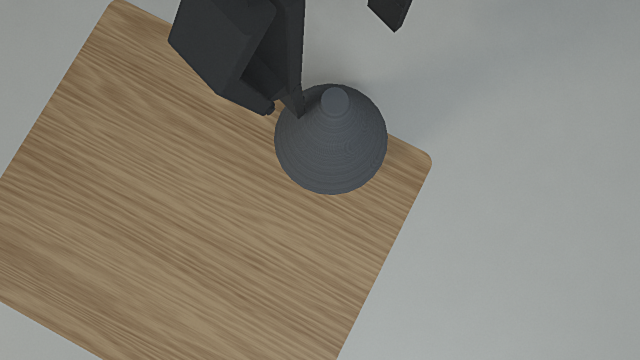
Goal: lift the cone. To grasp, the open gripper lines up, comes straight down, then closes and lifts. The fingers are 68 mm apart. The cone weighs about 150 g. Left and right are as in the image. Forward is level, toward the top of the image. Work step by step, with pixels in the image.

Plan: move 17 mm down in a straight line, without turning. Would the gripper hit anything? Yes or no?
Path of the gripper's tip: (337, 58) to (336, 69)
Height above the table: 64 mm to 47 mm
After 1 mm, a finger hits the cone at (306, 112).
Answer: Yes
